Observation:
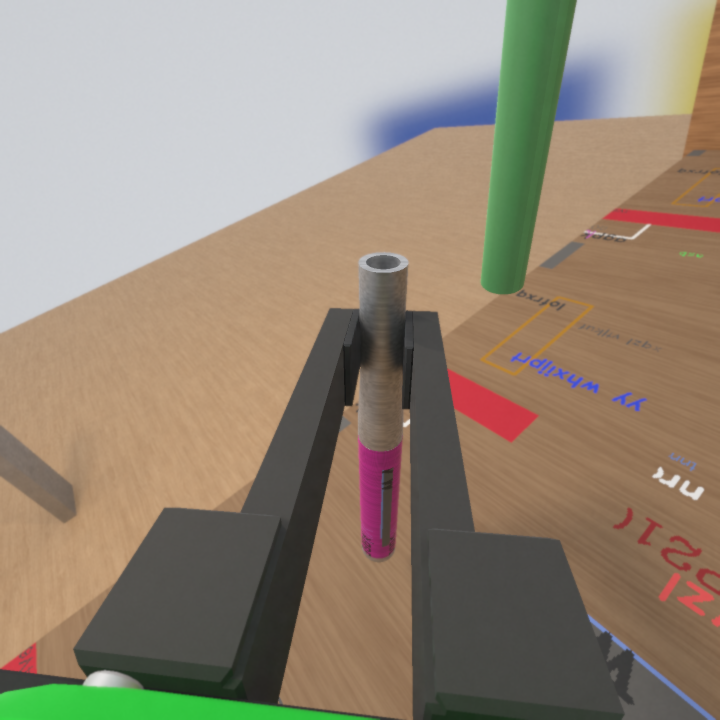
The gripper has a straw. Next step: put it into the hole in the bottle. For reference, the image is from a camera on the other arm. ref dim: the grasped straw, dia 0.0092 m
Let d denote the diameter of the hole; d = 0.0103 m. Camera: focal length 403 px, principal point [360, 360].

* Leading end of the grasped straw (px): [502, 281]
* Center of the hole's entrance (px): [383, 261]
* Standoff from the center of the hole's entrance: 8.1 mm
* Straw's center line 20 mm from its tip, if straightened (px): [522, 186]
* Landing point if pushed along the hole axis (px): [495, 313]
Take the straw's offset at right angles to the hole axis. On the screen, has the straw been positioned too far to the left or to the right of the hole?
It has been positioned too far to the right.
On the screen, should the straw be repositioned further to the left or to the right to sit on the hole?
It should be repositioned further to the left.
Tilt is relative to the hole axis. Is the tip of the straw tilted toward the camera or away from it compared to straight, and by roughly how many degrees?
Away from the camera, 10°
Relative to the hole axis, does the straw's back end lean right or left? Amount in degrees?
5° left
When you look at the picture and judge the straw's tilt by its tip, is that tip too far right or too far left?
The tip is too far right.
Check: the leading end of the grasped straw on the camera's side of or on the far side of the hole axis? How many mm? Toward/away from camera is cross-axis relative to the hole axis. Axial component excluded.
25.4 mm to the camera's side
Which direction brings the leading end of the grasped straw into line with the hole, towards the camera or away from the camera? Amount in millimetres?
25.4 mm away
